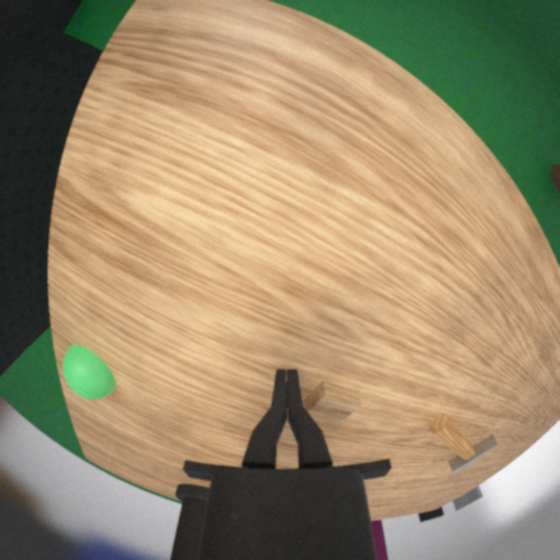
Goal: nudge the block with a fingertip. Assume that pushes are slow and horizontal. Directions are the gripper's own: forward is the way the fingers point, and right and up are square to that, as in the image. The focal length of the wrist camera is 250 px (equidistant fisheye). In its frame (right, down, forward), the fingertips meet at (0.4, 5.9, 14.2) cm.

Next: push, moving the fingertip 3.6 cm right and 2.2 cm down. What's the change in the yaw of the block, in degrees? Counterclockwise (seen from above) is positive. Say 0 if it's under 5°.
-40

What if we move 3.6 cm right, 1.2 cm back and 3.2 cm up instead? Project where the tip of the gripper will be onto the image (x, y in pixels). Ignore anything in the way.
(359, 348)

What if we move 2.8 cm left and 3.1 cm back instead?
(232, 418)
